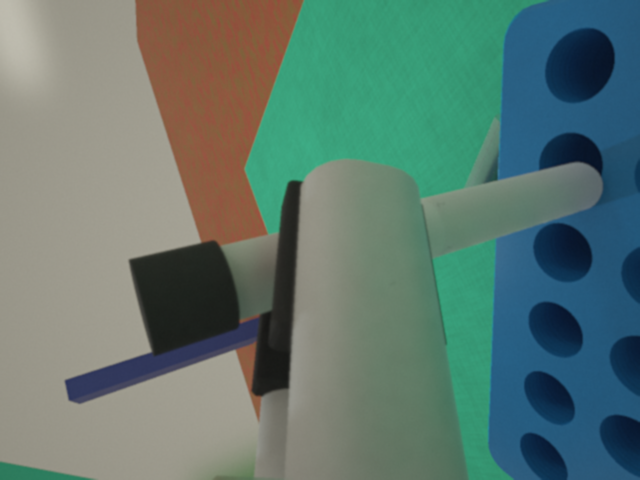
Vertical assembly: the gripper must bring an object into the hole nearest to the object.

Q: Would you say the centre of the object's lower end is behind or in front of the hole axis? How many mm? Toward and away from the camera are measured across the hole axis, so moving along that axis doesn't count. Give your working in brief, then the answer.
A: Tip at (580, 185), hole at (568, 165)
Gap along the axis ≈ 0.2 mm
Pushed straight in, it lands at (580, 185)
Its miss has a component of 6.6 px toward the viewer
Scale that way ≈ 5.23 px/mm
Offset = 6.6 / 5.23 = 1.3 mm
Final answer: 1.3 mm in front
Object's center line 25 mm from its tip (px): (486, 211)
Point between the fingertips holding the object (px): (335, 240)
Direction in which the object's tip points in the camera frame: [0.87, -0.22, 0.44]
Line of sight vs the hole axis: 33°
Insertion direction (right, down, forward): [0.87, -0.22, 0.44]
